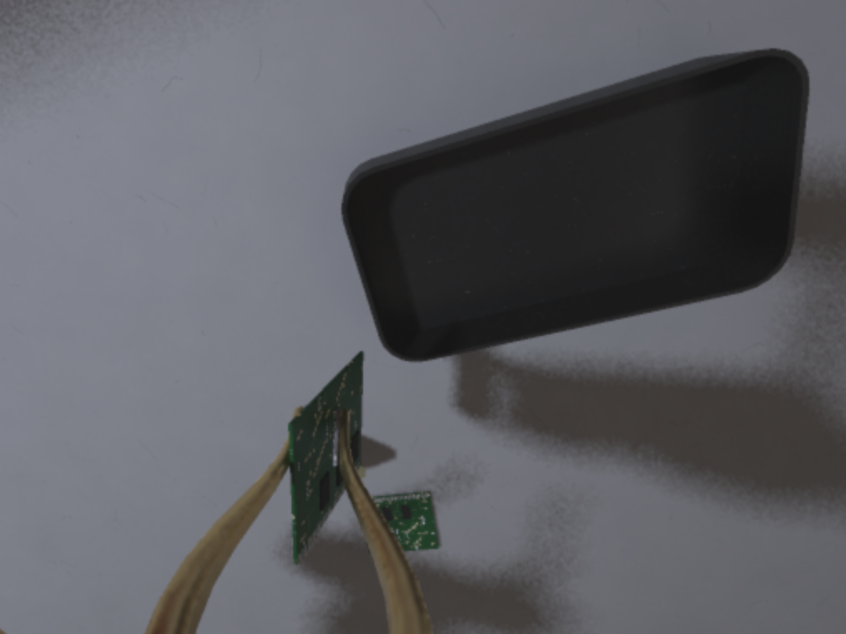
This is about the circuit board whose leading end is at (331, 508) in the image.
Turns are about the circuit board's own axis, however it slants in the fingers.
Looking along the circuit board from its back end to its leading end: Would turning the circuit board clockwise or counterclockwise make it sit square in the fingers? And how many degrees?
24.6° counterclockwise
